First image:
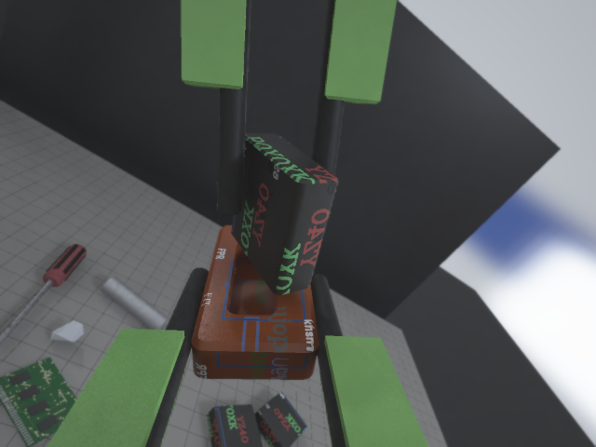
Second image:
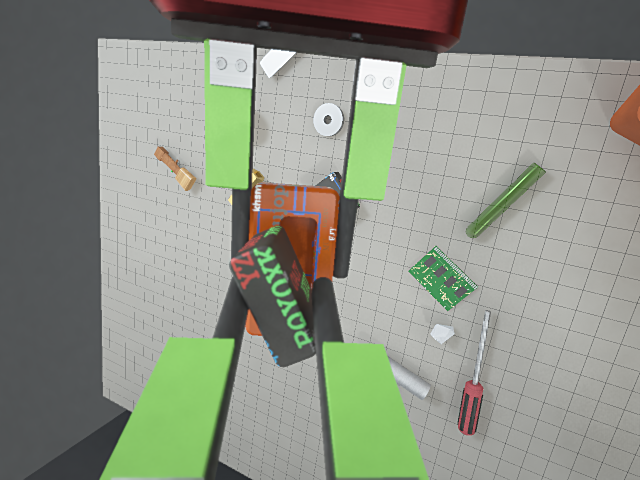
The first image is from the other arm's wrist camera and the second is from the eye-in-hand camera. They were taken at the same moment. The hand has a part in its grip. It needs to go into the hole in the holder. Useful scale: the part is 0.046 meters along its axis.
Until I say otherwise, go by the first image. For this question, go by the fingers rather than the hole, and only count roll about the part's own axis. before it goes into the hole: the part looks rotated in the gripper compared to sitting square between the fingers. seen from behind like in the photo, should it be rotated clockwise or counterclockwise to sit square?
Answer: clockwise
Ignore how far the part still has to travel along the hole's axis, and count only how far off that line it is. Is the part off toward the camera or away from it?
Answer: away
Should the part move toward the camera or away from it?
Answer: toward
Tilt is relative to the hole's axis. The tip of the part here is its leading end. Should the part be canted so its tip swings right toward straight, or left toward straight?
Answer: Right
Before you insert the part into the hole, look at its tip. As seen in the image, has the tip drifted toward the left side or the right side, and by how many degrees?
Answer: The left side, 5 degrees
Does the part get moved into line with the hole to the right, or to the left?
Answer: left
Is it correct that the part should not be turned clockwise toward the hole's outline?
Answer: No
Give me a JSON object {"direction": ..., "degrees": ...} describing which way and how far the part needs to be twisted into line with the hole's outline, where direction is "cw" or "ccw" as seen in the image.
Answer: {"direction": "cw", "degrees": 27}
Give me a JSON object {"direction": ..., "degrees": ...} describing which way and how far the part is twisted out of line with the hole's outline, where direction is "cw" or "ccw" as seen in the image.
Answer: {"direction": "ccw", "degrees": 27}
